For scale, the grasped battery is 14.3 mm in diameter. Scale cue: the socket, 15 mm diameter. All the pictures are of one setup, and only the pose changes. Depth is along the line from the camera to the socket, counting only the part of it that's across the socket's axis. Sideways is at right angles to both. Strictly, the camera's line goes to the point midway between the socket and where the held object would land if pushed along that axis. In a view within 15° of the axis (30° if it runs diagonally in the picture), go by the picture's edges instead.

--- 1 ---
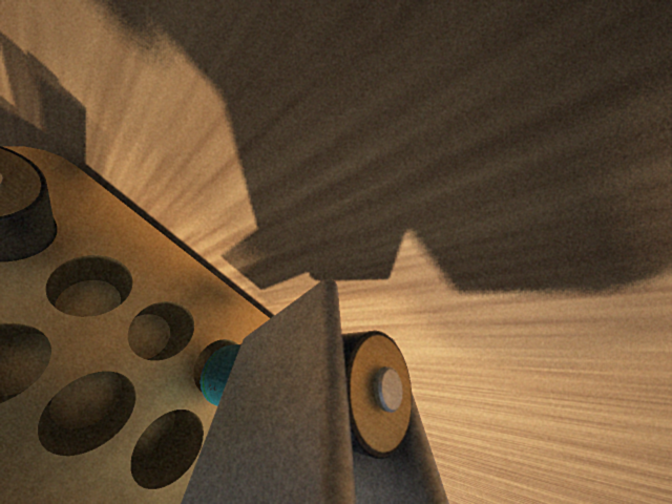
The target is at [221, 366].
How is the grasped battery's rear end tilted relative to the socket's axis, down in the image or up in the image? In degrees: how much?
0.0°
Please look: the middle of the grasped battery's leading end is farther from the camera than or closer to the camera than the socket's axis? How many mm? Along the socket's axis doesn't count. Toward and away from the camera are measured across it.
1 mm closer
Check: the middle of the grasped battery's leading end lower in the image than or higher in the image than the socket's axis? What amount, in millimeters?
2 mm lower
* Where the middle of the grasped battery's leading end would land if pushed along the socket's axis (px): [217, 373]

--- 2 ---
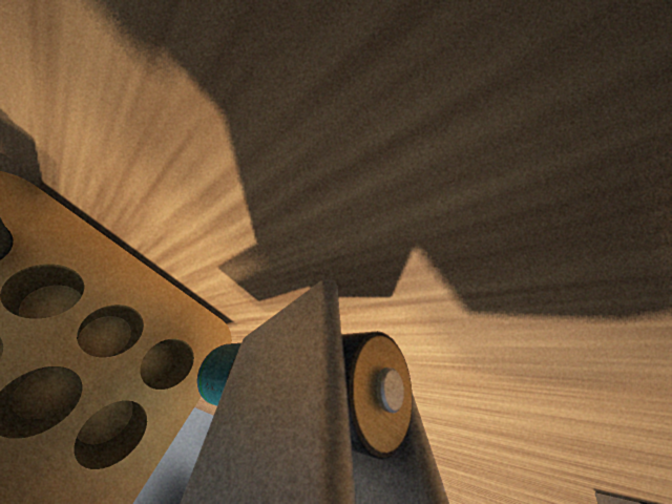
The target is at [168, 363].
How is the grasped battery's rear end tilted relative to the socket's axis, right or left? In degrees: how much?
1.3° right
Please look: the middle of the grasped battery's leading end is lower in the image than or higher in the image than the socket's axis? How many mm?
2 mm lower
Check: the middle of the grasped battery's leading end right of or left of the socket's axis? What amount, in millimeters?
8 mm right
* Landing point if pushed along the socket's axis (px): [192, 370]

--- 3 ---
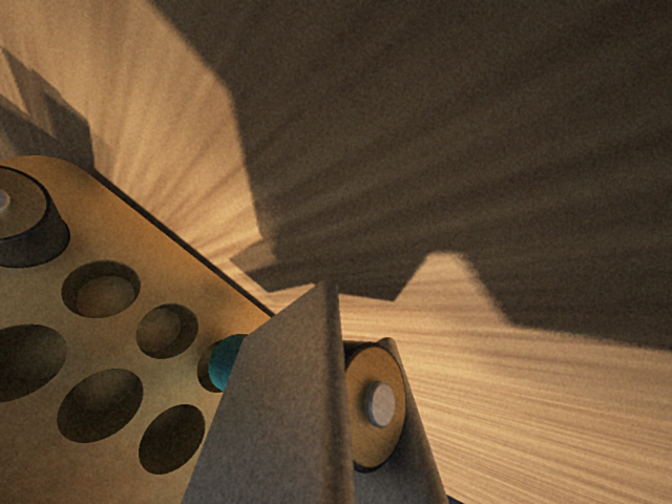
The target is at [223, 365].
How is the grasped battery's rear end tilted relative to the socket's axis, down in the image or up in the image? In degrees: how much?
0.0°
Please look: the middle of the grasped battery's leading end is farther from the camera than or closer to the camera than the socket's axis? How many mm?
1 mm closer
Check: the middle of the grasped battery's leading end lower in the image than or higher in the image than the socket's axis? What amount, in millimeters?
2 mm higher
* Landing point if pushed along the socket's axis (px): [222, 357]

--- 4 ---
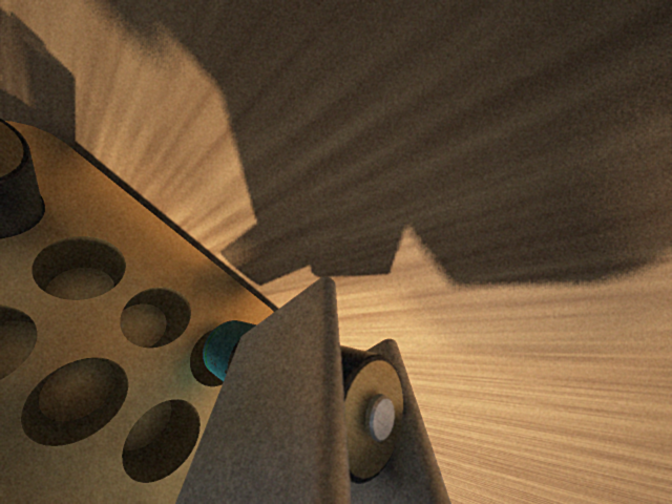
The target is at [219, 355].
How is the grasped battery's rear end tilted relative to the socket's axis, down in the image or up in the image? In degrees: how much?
11.4° down
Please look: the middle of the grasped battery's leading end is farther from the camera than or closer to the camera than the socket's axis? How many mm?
1 mm farther
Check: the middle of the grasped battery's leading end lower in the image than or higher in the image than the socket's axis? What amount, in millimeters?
2 mm higher
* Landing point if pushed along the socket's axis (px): [225, 347]

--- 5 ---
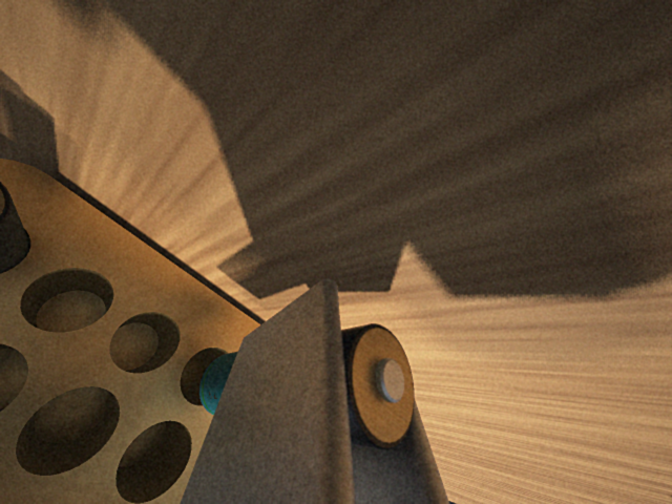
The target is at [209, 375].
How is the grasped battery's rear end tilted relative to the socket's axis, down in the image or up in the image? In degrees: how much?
3.2° up
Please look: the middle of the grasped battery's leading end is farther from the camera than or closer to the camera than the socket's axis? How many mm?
2 mm farther
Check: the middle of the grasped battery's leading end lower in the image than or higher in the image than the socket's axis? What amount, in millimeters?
1 mm lower
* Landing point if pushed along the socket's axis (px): [212, 380]

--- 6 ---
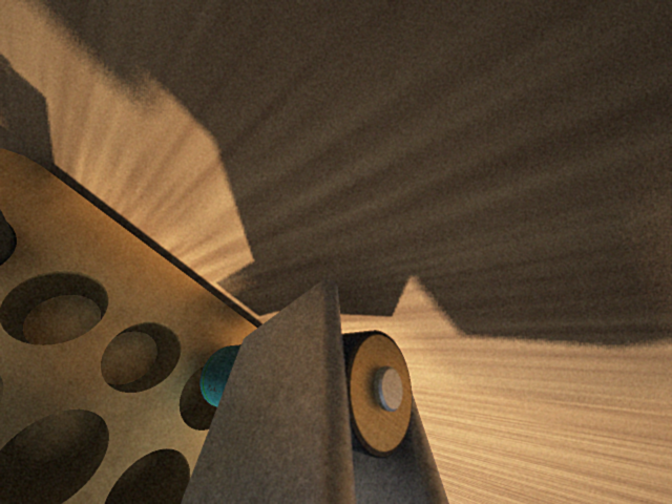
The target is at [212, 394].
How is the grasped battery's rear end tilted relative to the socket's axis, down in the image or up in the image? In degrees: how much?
0.0°
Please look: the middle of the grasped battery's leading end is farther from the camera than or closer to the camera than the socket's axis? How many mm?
2 mm farther
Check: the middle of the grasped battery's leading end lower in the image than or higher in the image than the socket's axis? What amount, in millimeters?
5 mm higher
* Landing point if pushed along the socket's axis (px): [224, 374]

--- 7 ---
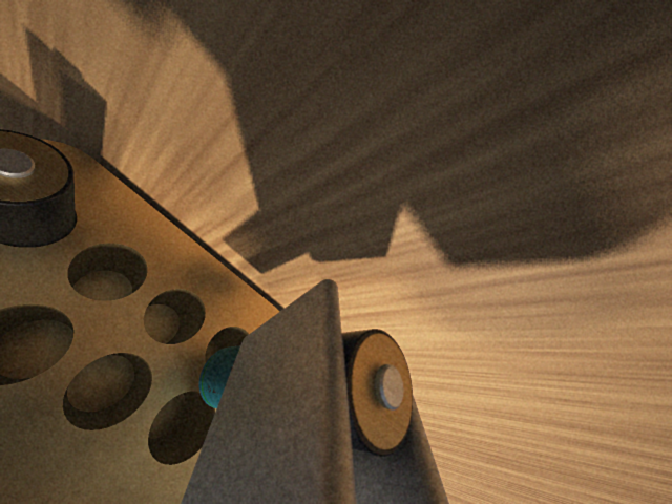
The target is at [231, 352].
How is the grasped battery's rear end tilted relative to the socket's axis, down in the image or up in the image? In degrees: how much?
0.6° up
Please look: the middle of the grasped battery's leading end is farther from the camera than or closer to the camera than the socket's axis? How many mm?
3 mm closer
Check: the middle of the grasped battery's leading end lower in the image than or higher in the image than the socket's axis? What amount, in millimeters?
6 mm lower
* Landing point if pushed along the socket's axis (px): [216, 375]

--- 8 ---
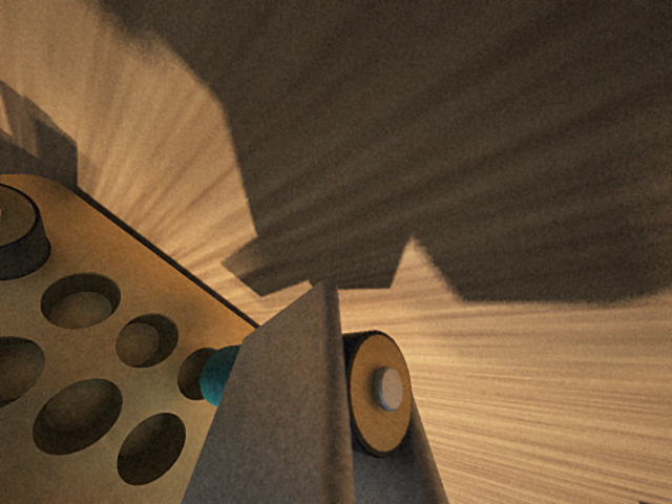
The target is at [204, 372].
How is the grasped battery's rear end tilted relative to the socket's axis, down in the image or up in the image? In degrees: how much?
0.0°
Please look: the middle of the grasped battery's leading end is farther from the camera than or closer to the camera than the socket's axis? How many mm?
0 mm
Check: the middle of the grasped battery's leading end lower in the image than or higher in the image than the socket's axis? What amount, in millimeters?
0 mm
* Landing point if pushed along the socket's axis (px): [204, 372]
